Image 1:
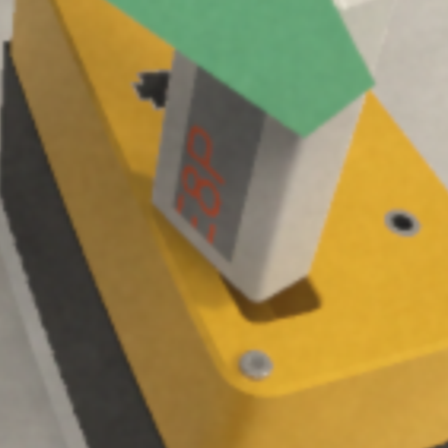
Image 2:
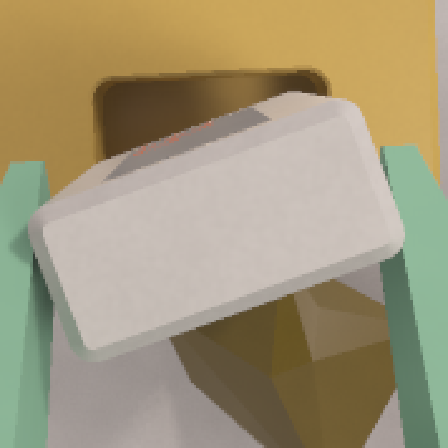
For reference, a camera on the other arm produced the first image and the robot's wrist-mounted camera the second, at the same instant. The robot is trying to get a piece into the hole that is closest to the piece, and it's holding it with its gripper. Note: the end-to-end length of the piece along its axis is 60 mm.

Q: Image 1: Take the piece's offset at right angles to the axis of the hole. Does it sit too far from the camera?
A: No.
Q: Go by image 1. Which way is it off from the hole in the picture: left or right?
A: Left
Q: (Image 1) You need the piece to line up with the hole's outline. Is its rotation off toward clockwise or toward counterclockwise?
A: It's off toward counterclockwise.
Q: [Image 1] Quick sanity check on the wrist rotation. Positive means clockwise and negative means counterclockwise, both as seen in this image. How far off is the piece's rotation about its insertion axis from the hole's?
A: -18°
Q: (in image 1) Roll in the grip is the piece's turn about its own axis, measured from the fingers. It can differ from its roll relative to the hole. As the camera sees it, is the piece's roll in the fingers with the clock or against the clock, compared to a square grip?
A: against the clock
